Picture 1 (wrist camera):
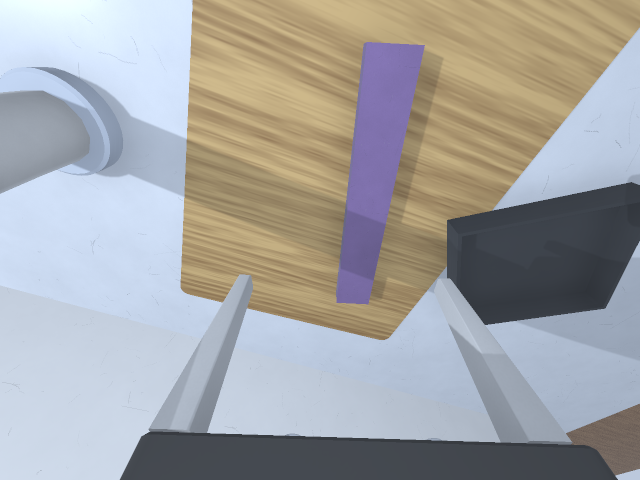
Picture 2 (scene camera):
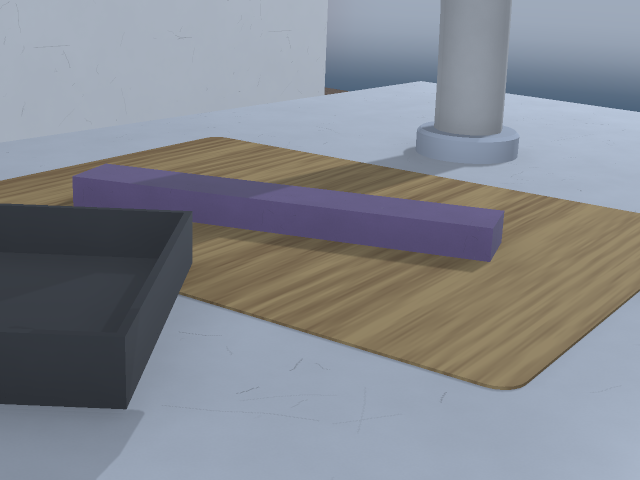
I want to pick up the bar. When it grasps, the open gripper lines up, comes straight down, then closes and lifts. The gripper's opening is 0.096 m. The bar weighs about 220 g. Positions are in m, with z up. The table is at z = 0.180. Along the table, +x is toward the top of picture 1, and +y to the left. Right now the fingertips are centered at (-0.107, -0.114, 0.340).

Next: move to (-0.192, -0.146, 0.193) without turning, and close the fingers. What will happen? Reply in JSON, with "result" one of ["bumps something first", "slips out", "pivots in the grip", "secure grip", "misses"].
{"result": "secure grip"}

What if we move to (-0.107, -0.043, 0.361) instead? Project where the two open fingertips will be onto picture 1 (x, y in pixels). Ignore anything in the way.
(90, 309) and (296, 313)

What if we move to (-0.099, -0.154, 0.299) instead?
(327, 228) and (480, 231)

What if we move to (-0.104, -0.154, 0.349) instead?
(328, 290) and (528, 294)

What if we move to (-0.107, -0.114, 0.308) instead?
(264, 245) and (418, 248)
